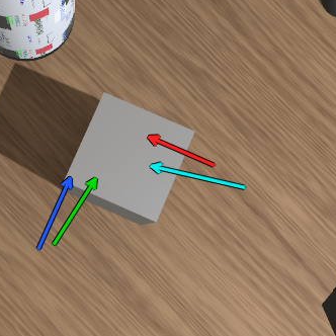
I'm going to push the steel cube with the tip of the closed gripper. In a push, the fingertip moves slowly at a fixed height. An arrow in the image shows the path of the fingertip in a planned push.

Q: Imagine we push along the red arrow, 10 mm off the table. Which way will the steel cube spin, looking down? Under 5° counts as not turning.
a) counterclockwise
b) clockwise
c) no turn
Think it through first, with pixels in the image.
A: The push goes from [213, 164] to [149, 137].
In the image, it goes mostly left.
The center of mass is at [123, 164]. Projected to the push's height, it's at [120, 169].
The push's line passes above the center of mass.
Pushing left, above the center of mass, turns it counterclockwise.
Answer: a
